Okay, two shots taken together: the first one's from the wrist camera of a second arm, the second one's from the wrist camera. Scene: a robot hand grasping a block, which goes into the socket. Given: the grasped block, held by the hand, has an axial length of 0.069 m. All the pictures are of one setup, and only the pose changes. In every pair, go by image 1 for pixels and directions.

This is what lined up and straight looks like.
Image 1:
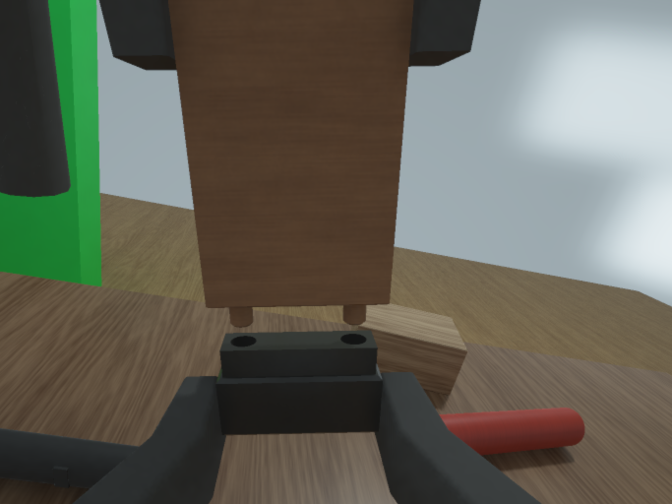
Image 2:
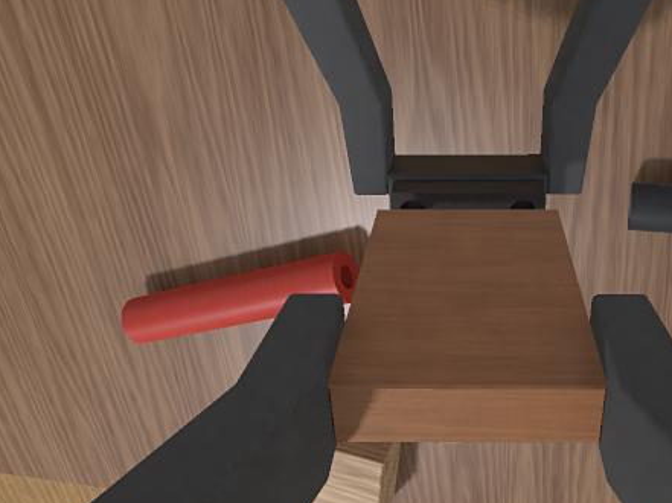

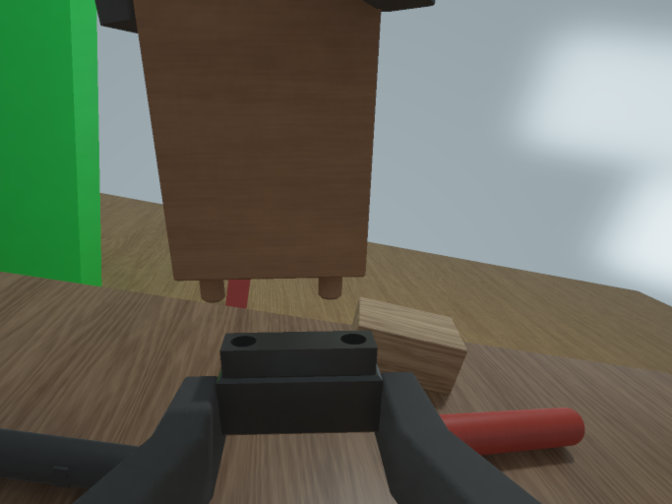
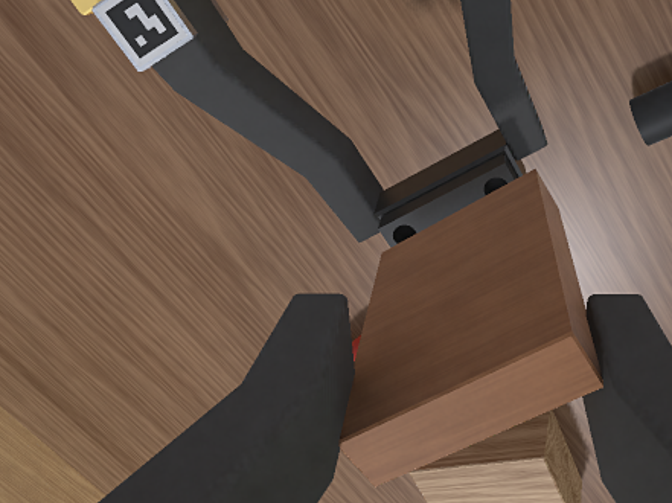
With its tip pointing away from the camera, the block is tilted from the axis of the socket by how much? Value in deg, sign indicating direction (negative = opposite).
0
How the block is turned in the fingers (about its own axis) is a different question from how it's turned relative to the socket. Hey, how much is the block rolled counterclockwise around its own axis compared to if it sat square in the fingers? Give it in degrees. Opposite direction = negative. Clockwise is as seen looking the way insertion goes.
31
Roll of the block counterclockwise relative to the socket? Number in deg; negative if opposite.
2
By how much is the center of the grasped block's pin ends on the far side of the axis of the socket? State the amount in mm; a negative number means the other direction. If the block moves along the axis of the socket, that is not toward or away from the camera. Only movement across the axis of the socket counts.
-0.6
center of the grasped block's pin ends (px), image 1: (272, 297)
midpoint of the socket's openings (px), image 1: (298, 340)

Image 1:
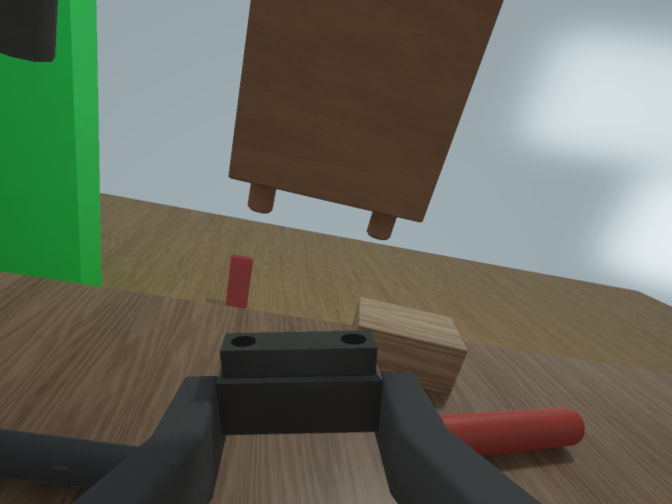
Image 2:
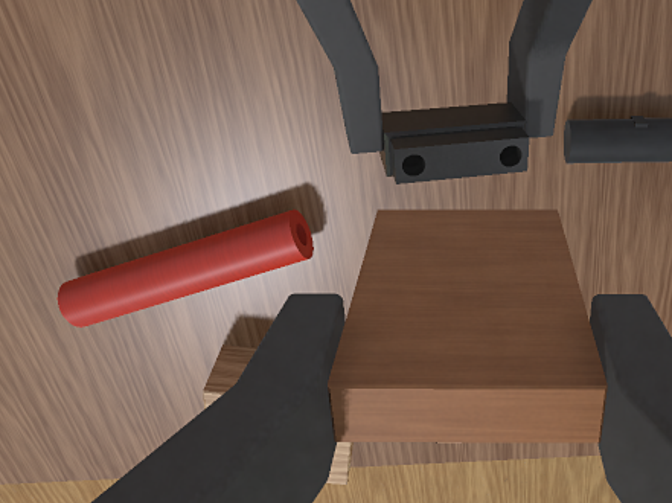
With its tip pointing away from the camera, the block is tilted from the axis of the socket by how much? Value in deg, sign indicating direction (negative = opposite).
5
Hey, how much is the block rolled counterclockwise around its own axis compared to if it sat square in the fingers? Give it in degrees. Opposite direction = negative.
0
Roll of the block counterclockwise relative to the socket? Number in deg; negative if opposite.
0
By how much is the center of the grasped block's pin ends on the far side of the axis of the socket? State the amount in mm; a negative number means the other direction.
2.7
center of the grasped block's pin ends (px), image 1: (319, 223)
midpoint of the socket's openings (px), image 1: (298, 340)

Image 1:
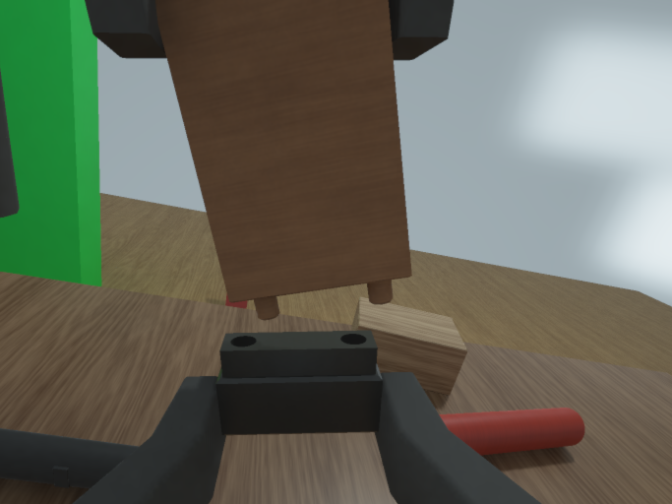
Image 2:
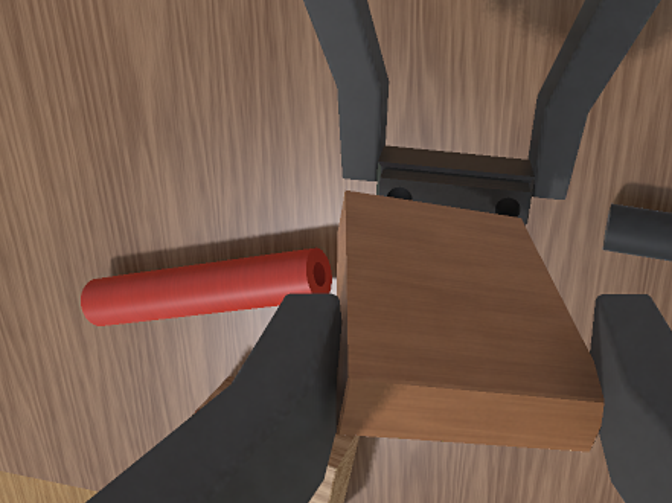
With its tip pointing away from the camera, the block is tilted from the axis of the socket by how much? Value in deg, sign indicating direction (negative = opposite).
-4
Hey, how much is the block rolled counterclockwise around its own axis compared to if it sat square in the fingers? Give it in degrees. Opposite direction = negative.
-14
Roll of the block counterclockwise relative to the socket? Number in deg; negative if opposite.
-8
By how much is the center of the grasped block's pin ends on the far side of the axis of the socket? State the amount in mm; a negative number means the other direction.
0.2
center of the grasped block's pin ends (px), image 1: (323, 309)
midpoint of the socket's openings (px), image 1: (298, 340)

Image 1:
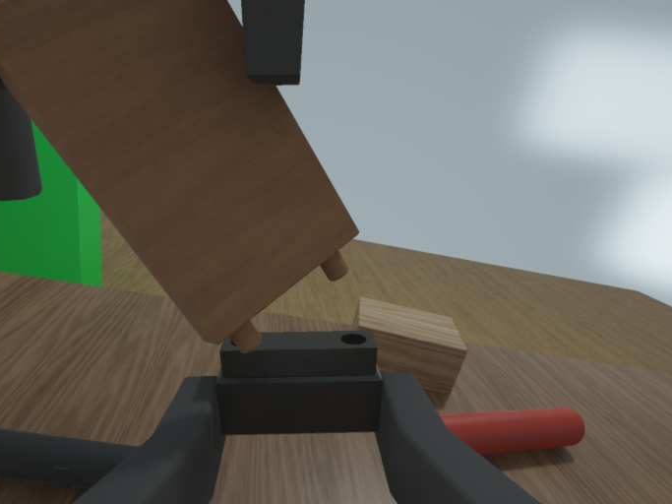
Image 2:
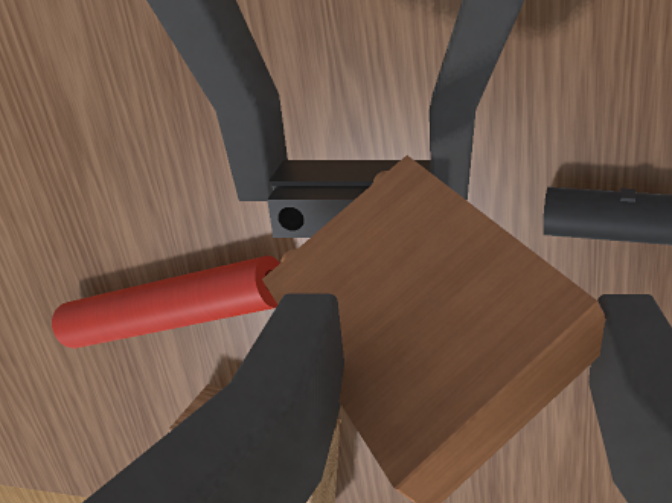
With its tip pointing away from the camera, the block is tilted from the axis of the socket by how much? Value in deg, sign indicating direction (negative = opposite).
-5
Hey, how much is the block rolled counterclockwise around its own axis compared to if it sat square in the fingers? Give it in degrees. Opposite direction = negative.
29
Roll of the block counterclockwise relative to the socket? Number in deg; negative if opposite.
31
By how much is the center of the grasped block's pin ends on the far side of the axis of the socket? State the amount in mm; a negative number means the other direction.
-4.2
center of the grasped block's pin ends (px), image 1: (298, 310)
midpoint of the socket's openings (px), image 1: (298, 340)
